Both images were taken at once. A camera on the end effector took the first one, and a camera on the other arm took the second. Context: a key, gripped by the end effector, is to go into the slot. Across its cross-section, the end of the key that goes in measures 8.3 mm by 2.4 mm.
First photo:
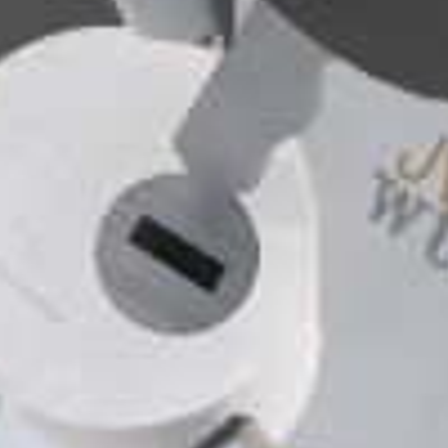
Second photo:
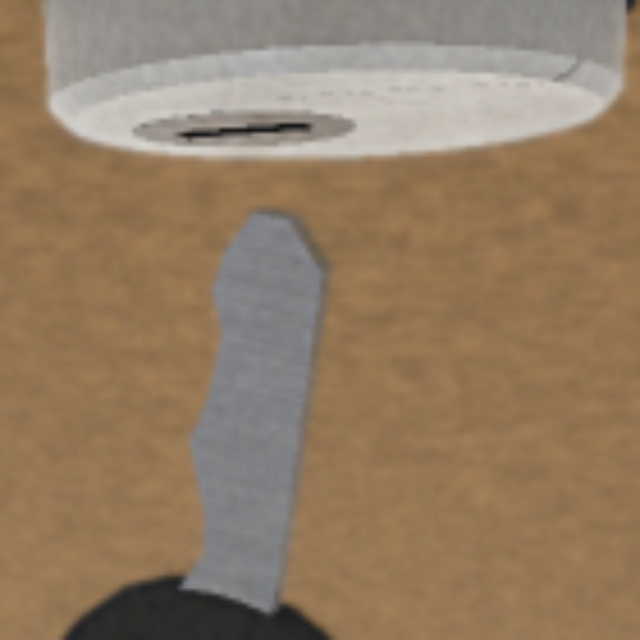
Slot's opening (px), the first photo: (177, 253)
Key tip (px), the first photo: (210, 176)
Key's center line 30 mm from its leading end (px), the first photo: (327, 3)
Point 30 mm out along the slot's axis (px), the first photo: (139, 128)
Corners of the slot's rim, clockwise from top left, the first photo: (143, 213), (228, 267), (211, 294), (126, 240)
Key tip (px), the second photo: (276, 213)
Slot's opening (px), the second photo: (244, 129)
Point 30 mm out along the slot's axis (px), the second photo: (256, 598)
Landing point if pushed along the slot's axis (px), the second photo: (274, 142)
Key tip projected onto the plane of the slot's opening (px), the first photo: (214, 193)

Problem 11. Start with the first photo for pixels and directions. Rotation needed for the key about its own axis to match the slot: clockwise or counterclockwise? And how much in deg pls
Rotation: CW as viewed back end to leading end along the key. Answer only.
Clockwise, 2°

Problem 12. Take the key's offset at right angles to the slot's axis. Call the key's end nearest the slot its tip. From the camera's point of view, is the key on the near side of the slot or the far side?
The far side.

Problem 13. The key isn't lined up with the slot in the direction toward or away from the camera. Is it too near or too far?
Too far

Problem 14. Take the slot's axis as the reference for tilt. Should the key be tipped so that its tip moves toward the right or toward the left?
Its tip should move toward the right.

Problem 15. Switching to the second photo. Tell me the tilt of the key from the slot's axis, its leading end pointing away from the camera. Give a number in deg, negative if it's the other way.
-18

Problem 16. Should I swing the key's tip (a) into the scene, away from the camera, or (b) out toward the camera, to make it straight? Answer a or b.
a

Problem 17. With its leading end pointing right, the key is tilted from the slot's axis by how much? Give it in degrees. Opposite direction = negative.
9
